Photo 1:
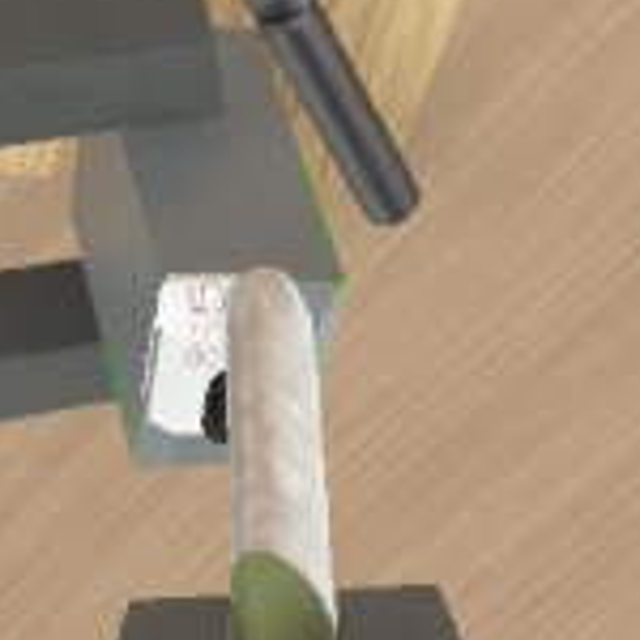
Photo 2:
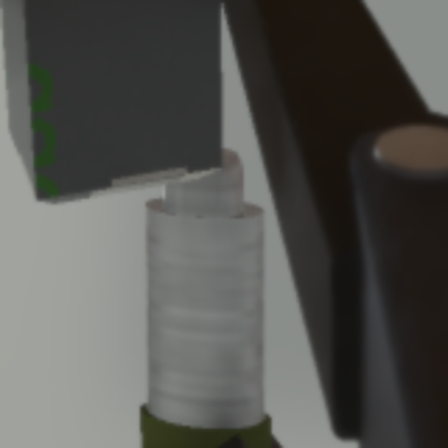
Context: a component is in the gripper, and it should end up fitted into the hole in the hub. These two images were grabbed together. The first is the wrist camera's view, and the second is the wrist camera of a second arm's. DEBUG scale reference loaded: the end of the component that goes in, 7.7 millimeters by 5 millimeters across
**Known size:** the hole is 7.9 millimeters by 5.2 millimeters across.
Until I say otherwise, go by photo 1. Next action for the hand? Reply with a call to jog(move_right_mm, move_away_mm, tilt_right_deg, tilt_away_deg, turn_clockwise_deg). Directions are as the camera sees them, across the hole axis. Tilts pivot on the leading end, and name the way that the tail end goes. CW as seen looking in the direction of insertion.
jog(-3.9, 8.8, 10, 0, 27)
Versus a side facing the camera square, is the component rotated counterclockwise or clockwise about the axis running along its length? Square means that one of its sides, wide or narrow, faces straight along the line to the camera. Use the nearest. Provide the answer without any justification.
counterclockwise
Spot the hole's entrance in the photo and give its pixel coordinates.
(239, 404)
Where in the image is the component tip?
(268, 303)
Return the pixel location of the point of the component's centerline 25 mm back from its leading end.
(284, 594)
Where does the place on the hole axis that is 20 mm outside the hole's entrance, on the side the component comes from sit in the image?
(302, 616)
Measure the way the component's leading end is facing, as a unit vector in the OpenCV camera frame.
[-0.05, -0.80, 0.60]
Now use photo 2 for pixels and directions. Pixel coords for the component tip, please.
(203, 154)
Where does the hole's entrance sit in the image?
(106, 168)
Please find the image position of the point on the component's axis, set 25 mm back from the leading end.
(205, 397)
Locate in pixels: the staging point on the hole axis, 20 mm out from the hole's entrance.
(114, 347)
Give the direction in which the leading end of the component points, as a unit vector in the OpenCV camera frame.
[-0.01, -0.99, -0.17]
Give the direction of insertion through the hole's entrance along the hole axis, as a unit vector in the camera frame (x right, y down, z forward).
[-0.03, -0.94, -0.34]
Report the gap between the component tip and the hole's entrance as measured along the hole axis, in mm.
0.6 mm
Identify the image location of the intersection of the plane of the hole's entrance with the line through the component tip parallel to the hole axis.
(203, 149)
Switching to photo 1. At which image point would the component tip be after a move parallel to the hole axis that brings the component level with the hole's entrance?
(266, 297)
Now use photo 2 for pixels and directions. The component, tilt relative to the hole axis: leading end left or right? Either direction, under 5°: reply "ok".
ok
